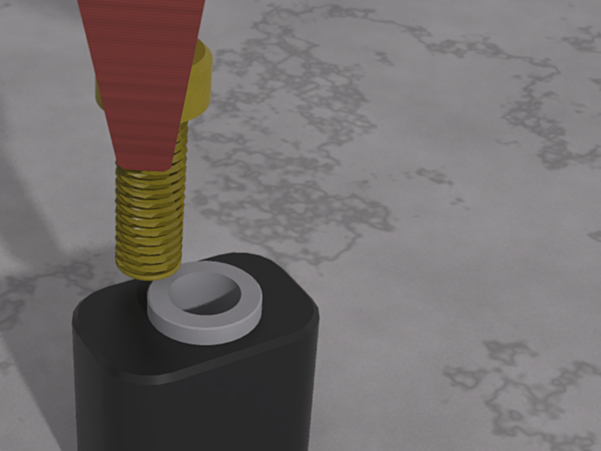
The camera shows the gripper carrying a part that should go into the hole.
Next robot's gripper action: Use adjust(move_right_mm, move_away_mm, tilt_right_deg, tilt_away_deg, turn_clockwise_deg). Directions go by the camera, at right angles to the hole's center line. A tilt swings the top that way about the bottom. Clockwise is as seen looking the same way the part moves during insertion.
adjust(13.1, -10.2, -1, 0, 0)
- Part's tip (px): (148, 262)
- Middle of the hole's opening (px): (204, 293)
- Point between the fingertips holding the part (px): (153, 128)
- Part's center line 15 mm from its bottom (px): (149, 209)
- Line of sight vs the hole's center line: 53°
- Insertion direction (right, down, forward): [-0.06, 0.83, 0.55]
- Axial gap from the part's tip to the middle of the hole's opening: 1.3 mm
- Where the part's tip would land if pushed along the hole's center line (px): (148, 266)
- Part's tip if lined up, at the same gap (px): (205, 288)
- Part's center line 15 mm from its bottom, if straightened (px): (148, 208)
